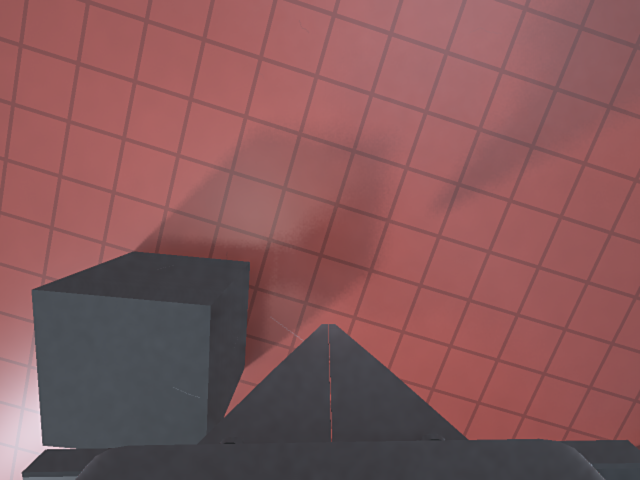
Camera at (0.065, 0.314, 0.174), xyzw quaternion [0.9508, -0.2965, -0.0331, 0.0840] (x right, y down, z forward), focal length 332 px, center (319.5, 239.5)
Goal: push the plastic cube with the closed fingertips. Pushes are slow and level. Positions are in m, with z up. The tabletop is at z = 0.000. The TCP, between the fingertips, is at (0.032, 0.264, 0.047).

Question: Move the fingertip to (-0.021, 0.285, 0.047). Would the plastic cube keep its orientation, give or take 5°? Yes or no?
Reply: Yes
